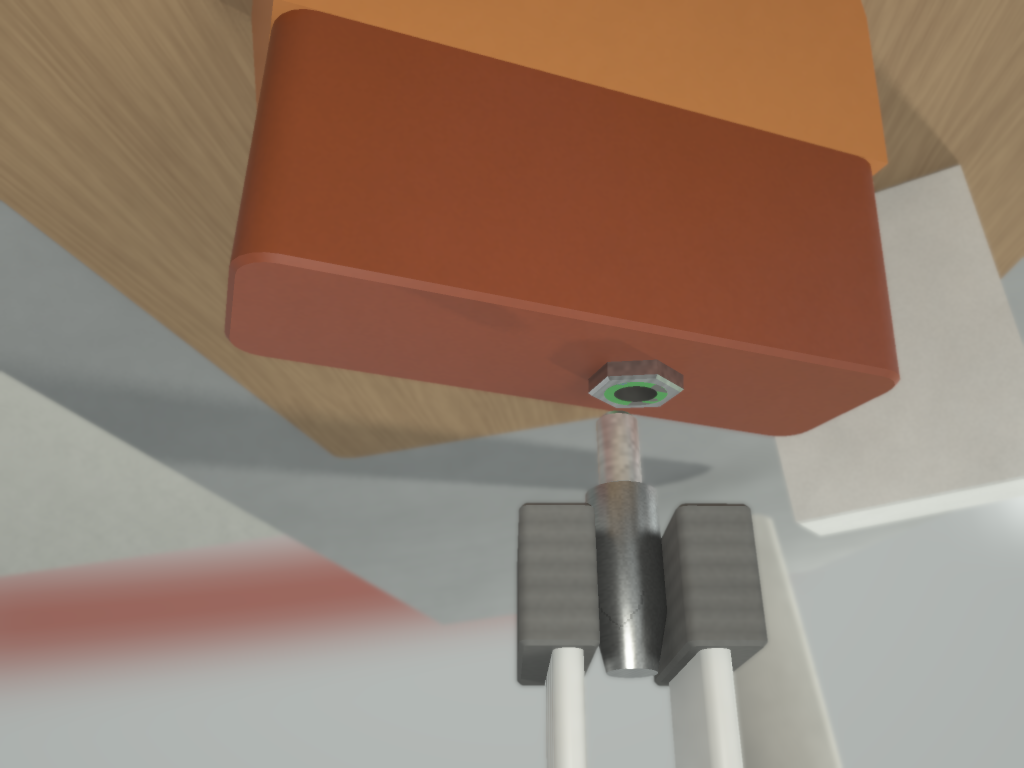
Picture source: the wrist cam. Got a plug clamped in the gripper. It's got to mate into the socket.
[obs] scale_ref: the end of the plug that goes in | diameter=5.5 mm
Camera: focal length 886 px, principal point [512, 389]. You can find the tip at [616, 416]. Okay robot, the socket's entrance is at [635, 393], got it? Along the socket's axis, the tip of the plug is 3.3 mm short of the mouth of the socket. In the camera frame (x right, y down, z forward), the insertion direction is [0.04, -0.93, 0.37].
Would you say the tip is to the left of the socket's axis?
yes
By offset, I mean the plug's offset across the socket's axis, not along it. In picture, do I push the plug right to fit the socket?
Yes
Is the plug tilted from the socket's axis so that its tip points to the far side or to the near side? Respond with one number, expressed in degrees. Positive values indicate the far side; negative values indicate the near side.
+6
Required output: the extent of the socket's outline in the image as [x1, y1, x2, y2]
[613, 385, 657, 401]
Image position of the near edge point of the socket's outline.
[635, 385]
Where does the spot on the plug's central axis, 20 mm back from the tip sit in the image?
[625, 564]
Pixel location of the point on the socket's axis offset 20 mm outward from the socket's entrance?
[638, 542]
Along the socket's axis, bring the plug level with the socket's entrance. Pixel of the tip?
[616, 393]
